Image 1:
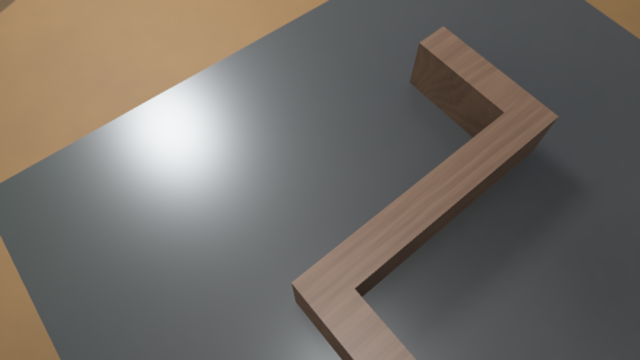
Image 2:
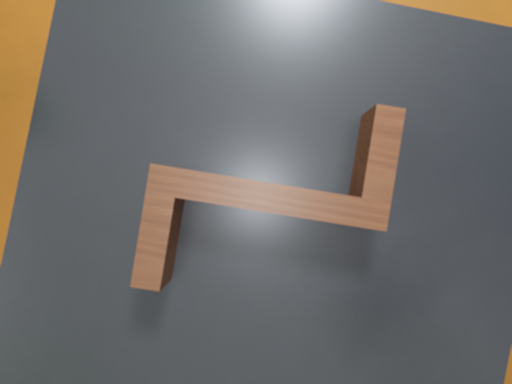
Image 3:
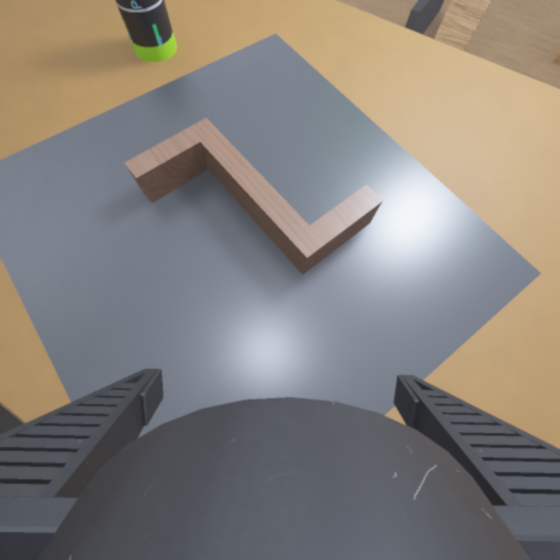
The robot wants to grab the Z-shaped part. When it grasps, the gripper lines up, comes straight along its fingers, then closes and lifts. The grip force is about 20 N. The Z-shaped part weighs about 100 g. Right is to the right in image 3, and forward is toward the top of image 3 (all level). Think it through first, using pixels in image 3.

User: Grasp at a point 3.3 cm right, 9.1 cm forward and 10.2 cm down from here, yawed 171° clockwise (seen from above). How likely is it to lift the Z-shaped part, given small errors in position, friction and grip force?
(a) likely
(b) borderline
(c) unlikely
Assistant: Open fingertips: (268, 269) and (370, 256)
Their height above the table: 2.1 cm
Way in: clear.
The fingers overlap it by 1.9 cm from their tips.
They meet a corner or a slope.
That's too steep for friction to hold.
Answer: c
